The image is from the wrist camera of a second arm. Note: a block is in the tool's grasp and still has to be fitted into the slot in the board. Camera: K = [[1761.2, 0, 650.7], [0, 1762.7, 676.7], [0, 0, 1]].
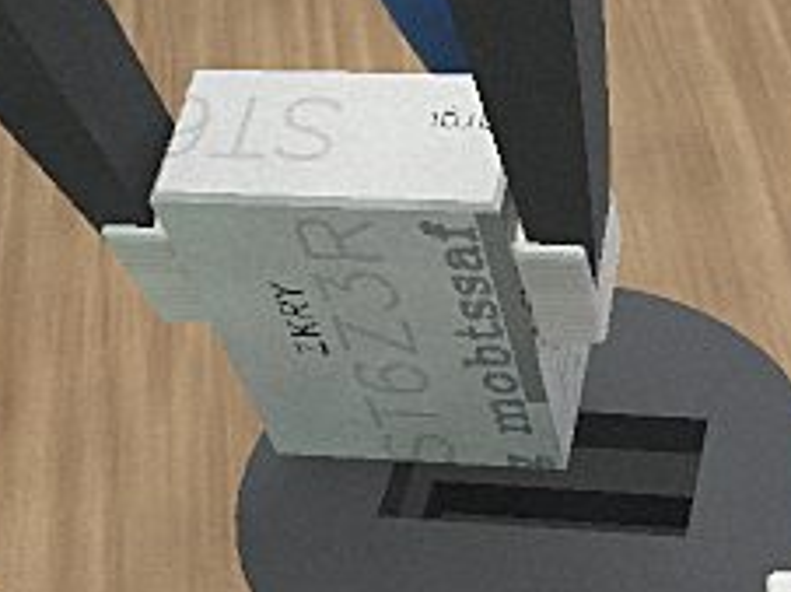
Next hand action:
Tilt the block's top 4 deg right and 9 deg farther from the camera, pivoting on its bottom. Shift the block 11.2 mm right and 10.0 mm closer to the camera. Then guide it straight in.
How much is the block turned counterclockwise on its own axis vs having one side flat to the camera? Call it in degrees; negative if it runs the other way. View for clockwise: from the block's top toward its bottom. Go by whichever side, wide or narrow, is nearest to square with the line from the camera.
-27
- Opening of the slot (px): (544, 466)
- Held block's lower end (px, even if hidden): (435, 403)
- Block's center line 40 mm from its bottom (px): (349, 161)
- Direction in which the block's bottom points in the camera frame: [0.11, 0.46, 0.88]
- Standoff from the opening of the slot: 3.8 mm
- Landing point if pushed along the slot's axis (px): (440, 426)
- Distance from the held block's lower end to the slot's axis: 15.0 mm
